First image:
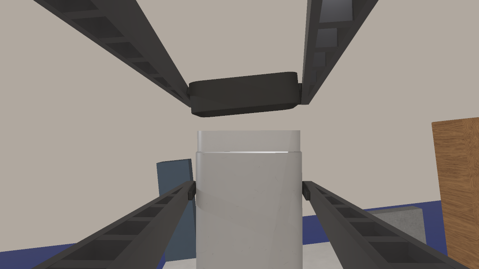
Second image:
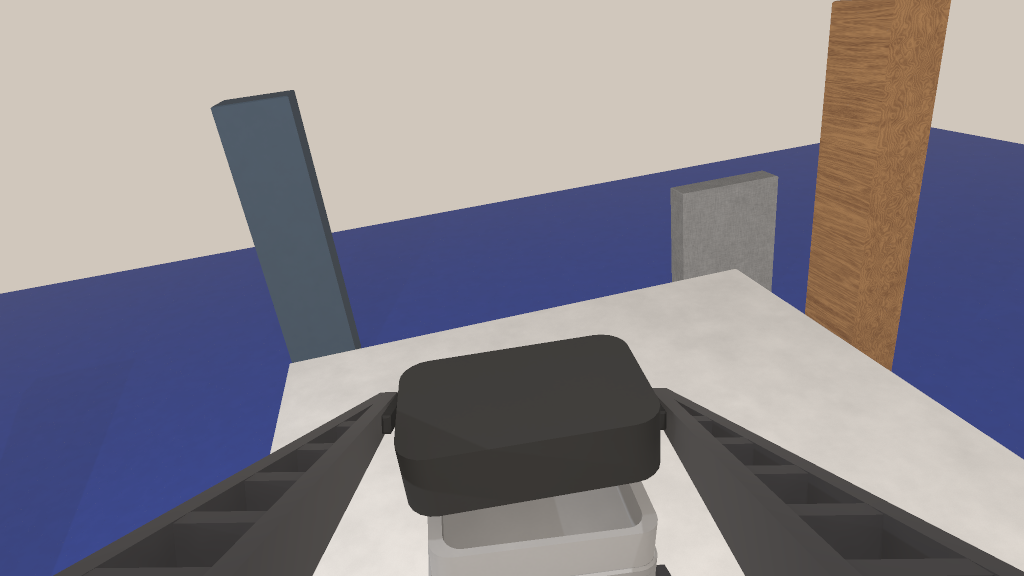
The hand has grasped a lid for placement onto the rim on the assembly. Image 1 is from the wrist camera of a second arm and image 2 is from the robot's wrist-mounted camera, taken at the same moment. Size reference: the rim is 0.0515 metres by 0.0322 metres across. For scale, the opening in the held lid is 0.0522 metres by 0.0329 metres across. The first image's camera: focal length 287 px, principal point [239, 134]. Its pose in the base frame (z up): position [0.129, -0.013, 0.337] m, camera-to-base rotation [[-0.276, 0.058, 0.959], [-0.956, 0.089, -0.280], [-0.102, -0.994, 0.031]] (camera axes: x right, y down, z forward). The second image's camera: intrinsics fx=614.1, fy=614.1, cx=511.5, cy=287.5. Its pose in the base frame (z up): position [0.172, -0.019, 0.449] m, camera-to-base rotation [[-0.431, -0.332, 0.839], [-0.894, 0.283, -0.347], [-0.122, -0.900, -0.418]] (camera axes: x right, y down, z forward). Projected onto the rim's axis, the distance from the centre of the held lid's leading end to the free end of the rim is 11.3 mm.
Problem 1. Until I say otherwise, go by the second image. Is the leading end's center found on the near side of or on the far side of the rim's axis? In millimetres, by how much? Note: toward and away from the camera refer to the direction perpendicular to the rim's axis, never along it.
4 mm to the far side

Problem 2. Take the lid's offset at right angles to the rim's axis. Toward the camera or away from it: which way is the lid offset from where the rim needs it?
Away
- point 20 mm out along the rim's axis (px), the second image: [535, 423]
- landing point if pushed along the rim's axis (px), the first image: [246, 131]
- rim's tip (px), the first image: [248, 131]
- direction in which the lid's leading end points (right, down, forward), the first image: [0.09, 1.00, -0.01]

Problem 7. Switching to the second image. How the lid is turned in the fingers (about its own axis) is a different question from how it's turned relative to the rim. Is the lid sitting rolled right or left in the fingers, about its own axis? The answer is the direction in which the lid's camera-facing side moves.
right
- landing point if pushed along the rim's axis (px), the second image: [528, 480]

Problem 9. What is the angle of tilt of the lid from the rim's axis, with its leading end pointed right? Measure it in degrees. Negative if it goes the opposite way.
5

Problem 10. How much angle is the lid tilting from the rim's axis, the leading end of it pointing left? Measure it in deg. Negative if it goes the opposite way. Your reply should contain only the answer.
-5
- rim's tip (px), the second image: [536, 491]
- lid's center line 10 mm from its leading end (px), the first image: [244, 93]
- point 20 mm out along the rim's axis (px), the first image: [248, 94]
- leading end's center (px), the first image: [246, 110]
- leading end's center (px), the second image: [527, 443]

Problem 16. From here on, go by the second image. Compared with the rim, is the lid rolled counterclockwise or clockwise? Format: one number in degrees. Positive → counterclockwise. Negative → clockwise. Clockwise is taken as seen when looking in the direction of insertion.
-1

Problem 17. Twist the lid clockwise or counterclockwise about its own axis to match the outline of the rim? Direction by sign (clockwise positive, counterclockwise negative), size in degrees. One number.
-1

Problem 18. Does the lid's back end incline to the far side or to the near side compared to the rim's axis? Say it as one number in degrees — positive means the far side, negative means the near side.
-1
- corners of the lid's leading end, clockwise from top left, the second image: [411, 415], [621, 381], [669, 477], [406, 523]

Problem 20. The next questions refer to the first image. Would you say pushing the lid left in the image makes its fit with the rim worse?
Yes

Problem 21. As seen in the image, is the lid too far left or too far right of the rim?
Too far left
